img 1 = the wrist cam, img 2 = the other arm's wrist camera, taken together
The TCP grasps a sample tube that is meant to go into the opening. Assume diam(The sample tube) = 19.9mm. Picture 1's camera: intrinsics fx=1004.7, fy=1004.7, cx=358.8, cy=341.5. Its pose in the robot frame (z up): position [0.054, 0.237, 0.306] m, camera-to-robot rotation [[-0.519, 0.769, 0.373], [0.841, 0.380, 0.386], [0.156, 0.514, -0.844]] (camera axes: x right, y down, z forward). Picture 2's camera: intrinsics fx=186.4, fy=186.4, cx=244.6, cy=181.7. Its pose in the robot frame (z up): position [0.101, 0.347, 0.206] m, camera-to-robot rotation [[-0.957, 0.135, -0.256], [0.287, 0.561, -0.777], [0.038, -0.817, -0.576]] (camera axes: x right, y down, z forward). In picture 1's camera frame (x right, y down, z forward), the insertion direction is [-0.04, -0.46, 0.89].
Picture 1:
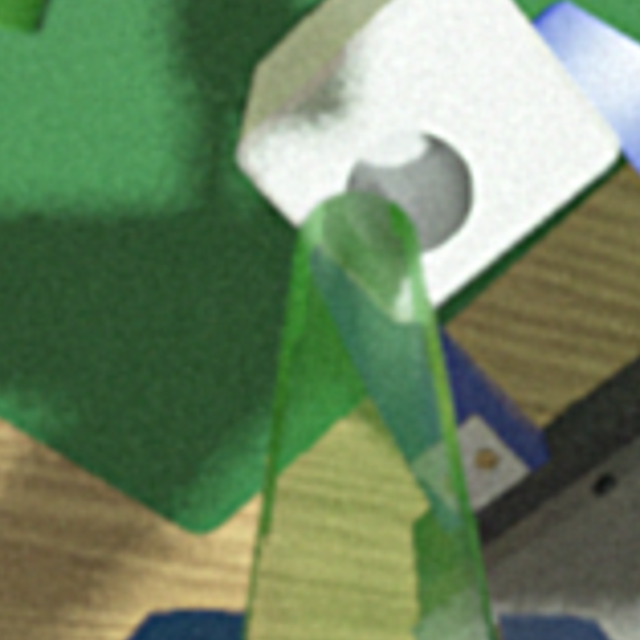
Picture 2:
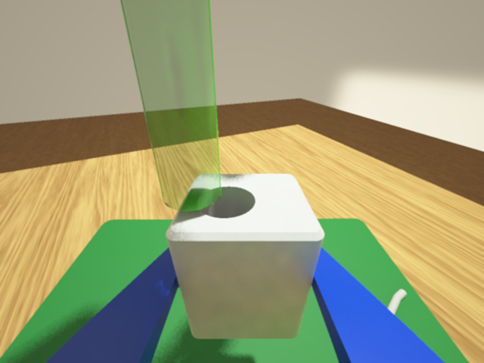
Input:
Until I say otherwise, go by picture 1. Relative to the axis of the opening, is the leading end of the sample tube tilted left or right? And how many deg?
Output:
1° right
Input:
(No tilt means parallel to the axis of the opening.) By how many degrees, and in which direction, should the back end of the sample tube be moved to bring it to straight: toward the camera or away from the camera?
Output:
2°, away from the camera
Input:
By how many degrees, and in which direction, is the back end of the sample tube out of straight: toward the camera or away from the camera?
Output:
2°, toward the camera
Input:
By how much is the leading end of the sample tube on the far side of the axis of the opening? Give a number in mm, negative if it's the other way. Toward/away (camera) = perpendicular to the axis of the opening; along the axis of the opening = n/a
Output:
6.6
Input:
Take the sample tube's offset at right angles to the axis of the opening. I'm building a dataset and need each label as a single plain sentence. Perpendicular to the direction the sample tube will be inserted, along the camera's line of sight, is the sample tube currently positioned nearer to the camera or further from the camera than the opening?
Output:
It is positioned further from the camera.
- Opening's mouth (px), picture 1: (409, 195)
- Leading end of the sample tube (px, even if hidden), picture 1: (358, 248)
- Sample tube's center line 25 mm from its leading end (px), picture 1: (359, 311)
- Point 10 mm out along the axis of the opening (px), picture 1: (415, 217)
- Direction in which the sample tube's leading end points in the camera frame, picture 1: [-0.01, -0.43, 0.90]
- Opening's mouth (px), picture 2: (226, 200)
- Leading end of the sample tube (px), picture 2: (193, 196)
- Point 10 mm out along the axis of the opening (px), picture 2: (225, 175)
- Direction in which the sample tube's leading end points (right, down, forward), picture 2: [0.00, 0.91, 0.42]
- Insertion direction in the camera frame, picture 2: [0.00, 0.88, 0.47]
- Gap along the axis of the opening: 1.7 mm
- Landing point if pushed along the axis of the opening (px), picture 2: (194, 201)
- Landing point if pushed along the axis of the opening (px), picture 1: (357, 244)
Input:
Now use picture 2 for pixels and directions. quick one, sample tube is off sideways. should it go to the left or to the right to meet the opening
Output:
to the right
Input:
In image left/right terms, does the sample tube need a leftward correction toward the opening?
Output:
No
